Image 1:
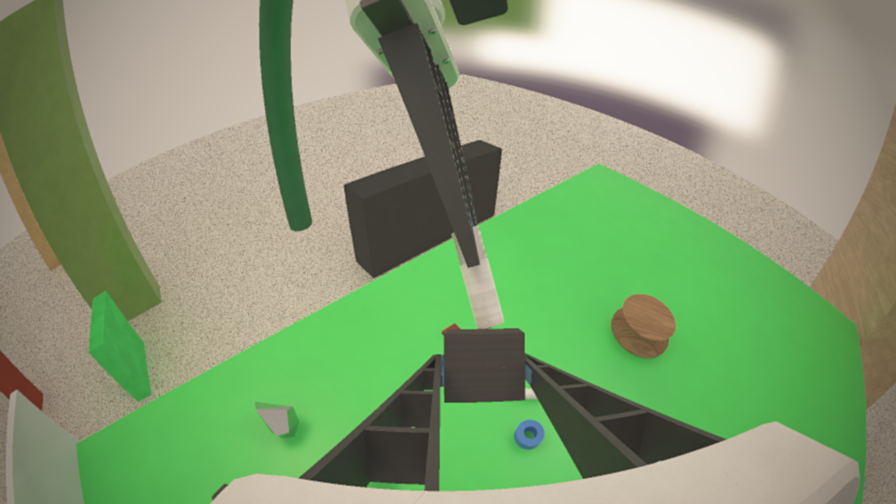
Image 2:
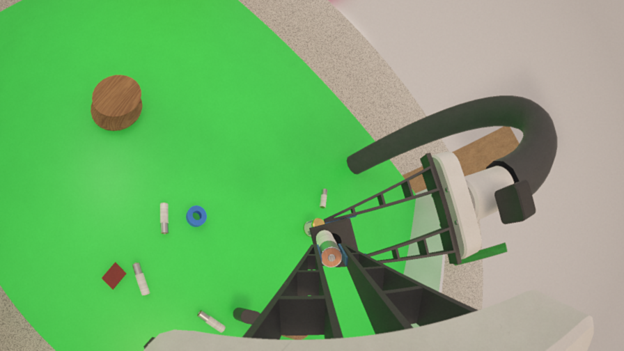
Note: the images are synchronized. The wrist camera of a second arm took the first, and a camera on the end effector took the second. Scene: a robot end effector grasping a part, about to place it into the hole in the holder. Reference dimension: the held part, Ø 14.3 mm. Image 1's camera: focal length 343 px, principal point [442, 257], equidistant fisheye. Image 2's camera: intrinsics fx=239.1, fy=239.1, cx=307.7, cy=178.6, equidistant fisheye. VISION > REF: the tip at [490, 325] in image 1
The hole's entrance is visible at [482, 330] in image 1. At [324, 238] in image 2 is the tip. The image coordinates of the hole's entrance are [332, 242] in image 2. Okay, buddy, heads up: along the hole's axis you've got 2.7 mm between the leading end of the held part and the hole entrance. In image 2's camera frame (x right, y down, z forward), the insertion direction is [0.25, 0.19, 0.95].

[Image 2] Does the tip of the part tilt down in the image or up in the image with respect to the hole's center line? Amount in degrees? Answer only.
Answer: up, 12 degrees

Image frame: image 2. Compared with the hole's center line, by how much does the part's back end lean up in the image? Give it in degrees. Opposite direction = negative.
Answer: -12

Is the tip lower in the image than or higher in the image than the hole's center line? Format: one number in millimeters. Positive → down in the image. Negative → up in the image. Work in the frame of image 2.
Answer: -3

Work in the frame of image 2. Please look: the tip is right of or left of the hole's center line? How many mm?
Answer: left, 7 mm

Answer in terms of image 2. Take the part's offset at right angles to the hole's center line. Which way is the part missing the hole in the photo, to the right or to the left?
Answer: It's missing it to the left.
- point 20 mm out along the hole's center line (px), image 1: [481, 290]
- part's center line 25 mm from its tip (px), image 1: [478, 277]
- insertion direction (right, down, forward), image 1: [0.00, 0.97, -0.26]
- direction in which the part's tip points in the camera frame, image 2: [-0.03, -0.01, 1.00]
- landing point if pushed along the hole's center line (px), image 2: [324, 238]
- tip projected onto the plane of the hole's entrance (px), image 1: [490, 330]
